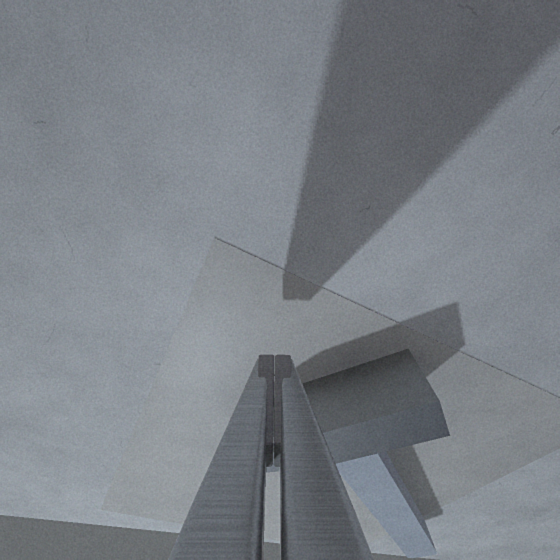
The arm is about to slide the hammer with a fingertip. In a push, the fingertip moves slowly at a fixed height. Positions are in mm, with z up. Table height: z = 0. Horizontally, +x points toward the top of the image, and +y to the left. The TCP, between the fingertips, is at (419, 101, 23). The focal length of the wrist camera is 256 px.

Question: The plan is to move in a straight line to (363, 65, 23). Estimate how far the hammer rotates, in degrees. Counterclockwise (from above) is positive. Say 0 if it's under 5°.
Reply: 0
